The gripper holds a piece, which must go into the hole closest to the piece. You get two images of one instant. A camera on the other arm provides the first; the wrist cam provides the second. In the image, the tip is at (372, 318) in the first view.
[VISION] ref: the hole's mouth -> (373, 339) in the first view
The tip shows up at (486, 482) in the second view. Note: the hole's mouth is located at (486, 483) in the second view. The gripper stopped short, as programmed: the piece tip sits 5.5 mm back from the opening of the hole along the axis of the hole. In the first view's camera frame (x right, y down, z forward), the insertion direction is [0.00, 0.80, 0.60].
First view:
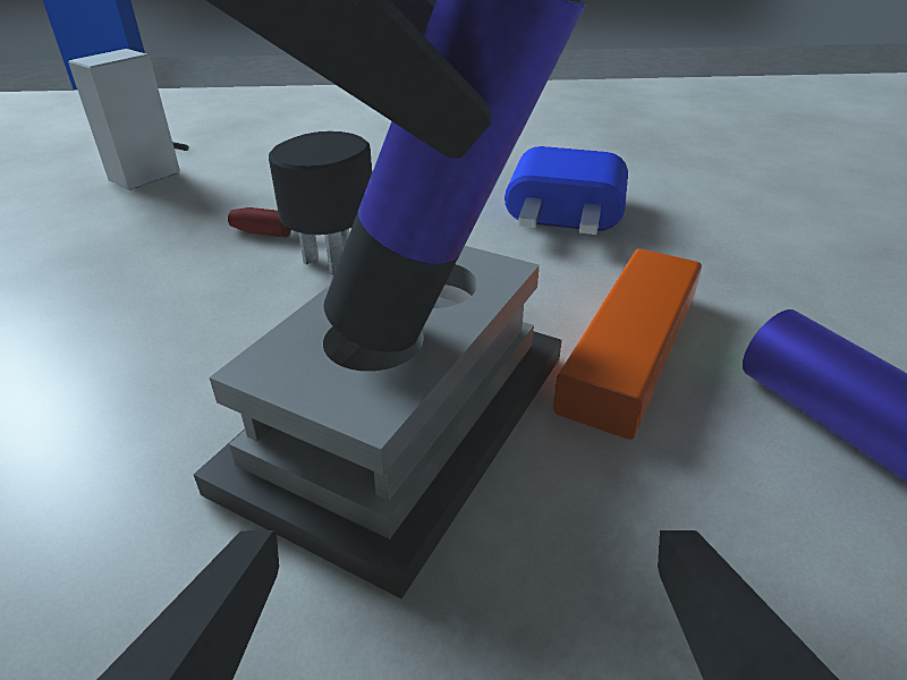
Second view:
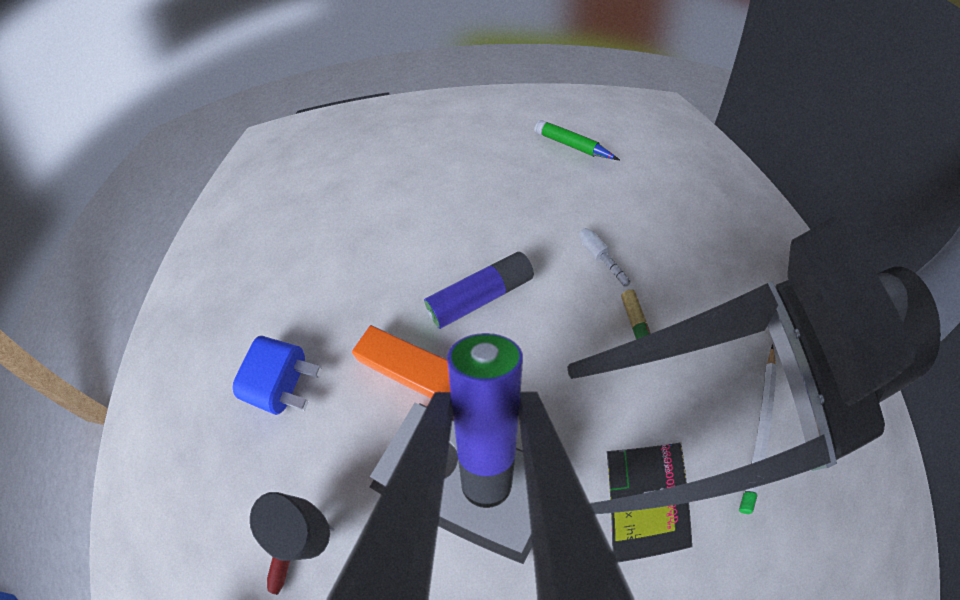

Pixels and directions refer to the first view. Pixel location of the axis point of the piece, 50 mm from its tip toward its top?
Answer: (469, 96)
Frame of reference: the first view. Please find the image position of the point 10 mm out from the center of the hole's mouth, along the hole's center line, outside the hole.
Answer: (369, 300)
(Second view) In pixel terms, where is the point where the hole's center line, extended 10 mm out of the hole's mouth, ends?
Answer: (486, 481)
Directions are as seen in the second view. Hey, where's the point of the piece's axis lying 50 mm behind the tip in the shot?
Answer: (485, 403)
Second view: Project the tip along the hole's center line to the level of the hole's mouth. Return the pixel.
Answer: (486, 483)
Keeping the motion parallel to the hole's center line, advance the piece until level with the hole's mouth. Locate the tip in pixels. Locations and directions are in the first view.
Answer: (374, 339)
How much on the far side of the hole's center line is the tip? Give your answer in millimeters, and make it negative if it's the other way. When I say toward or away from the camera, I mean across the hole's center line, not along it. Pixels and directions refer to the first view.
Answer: -0.1
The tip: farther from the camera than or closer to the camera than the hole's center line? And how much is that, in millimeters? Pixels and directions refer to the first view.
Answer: Closer, 0.1 mm
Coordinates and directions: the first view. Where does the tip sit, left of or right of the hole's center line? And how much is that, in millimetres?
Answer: Right, 0.1 mm
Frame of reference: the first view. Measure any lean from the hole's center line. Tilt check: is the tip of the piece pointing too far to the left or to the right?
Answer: left
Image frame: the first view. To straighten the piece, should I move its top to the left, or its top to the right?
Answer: Top to the left
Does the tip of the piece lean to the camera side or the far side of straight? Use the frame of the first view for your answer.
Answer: It leans to the far side, by 5°.
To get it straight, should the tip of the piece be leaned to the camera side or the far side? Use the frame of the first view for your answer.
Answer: Lean it 5° to the camera side.
